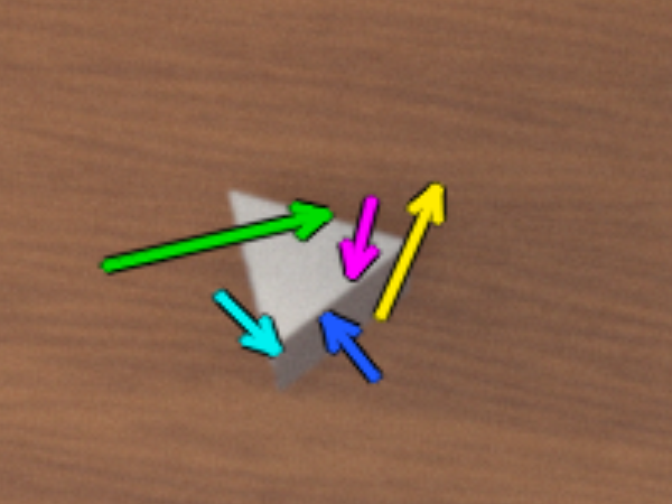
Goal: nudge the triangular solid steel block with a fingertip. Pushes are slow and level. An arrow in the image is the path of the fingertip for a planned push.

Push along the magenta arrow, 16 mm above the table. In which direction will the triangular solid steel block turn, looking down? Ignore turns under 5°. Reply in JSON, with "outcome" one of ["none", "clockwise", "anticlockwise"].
{"outcome": "clockwise"}
